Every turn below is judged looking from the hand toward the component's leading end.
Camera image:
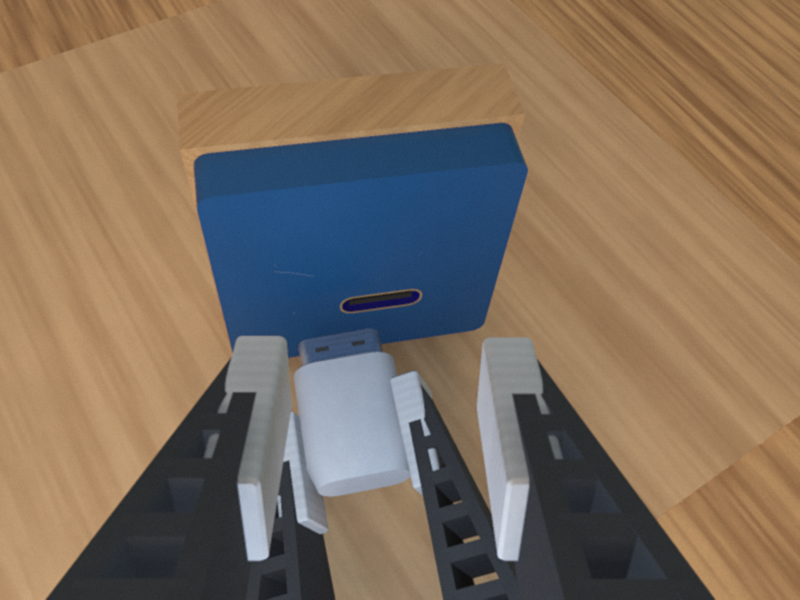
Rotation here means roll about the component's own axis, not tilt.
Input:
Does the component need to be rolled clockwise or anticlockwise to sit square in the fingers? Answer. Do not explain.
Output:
anticlockwise
